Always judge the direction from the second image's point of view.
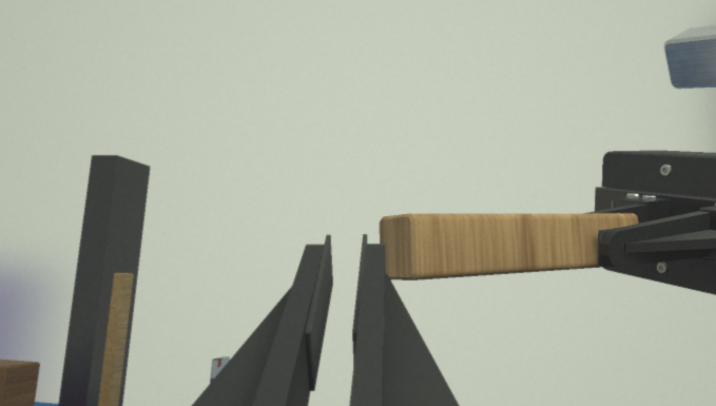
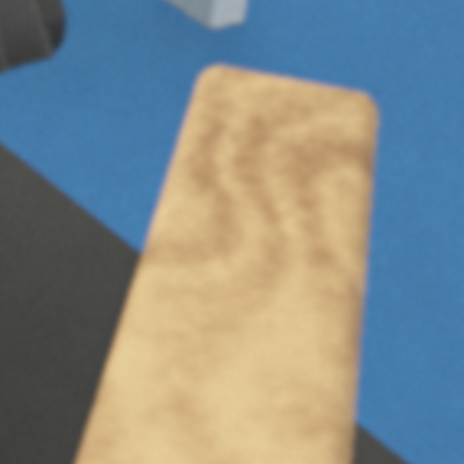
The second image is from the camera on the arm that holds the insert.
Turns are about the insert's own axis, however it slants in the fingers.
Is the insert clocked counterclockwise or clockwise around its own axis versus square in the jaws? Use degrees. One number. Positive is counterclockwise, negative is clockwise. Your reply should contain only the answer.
-11

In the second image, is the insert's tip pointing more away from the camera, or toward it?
away
